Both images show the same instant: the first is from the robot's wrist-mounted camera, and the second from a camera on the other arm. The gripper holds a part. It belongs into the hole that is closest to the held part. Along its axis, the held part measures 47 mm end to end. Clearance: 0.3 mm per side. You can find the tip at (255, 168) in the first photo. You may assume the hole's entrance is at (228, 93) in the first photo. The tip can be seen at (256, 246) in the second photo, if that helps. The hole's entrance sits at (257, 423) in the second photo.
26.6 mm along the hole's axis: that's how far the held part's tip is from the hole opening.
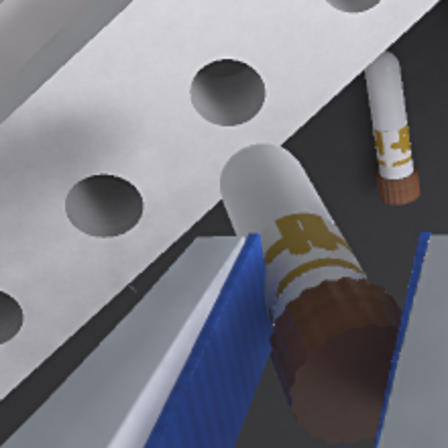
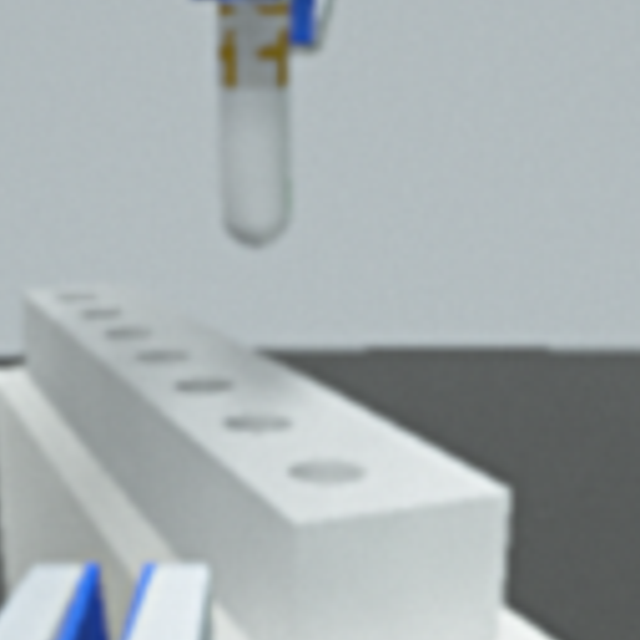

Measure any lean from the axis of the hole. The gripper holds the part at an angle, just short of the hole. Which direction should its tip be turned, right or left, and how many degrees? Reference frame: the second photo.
Left, 2 degrees
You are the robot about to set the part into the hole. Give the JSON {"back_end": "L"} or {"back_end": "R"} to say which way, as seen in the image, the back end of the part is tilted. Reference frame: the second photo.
{"back_end": "L"}
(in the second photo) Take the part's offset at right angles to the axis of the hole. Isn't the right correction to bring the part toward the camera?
No
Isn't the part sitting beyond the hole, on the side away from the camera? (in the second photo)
No
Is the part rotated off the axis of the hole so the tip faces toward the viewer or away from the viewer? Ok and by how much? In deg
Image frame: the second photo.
away, 7°
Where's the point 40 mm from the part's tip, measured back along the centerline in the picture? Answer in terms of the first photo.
(340, 342)
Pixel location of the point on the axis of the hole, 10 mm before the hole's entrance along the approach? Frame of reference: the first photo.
(232, 119)
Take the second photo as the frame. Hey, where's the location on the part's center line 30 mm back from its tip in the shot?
(253, 35)
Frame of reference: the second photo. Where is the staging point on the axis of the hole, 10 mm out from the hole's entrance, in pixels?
(258, 357)
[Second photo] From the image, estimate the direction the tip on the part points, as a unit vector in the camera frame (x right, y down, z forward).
[-0.01, 0.89, 0.45]
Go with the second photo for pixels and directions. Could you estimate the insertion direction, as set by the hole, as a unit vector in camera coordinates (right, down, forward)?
[-0.03, 0.94, 0.34]
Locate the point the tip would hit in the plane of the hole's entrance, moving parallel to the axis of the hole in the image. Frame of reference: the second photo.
(255, 426)
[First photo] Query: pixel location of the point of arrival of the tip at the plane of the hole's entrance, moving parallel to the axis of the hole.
(241, 90)
